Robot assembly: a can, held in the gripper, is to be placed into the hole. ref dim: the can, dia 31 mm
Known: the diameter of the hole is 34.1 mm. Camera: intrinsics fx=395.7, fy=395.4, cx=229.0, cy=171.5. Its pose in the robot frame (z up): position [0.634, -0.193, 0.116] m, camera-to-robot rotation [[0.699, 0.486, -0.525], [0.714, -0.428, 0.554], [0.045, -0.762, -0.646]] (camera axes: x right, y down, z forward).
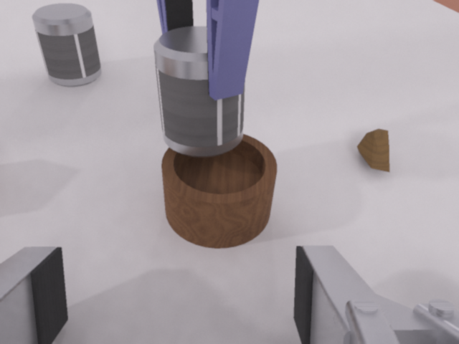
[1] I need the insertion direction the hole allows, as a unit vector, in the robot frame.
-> [0.00, 0.00, -1.00]
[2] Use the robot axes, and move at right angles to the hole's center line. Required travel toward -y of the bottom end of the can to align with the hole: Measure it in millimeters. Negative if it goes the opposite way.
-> 4.0
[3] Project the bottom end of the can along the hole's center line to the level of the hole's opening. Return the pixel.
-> (203, 141)
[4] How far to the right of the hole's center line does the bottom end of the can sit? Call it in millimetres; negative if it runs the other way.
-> -6.4
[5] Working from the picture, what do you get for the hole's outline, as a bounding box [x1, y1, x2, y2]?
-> [173, 135, 265, 194]
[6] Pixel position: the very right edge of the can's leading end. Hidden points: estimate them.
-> (237, 137)
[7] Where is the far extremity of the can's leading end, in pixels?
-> (204, 120)
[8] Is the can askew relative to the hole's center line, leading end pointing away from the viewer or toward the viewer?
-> toward
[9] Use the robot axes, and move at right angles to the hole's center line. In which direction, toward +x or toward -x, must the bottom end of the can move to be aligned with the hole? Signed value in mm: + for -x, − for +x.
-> -13.7
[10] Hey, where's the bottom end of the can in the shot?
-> (203, 137)
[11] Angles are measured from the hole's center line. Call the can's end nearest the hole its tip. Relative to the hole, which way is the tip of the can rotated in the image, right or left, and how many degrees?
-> Right, 2 degrees
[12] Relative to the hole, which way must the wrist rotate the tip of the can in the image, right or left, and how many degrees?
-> Left, 2 degrees
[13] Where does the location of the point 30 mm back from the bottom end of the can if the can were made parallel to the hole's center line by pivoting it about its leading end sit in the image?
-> (203, 66)
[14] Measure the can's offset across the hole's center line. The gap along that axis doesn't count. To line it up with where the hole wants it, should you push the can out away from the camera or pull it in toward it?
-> Pull in
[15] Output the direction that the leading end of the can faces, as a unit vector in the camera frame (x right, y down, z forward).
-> [-0.01, 0.80, 0.60]
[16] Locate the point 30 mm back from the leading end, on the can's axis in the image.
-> (200, 64)
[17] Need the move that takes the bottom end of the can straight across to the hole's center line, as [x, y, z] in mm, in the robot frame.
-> [13.7, -4.0, 0.0]
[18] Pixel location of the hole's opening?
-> (219, 162)
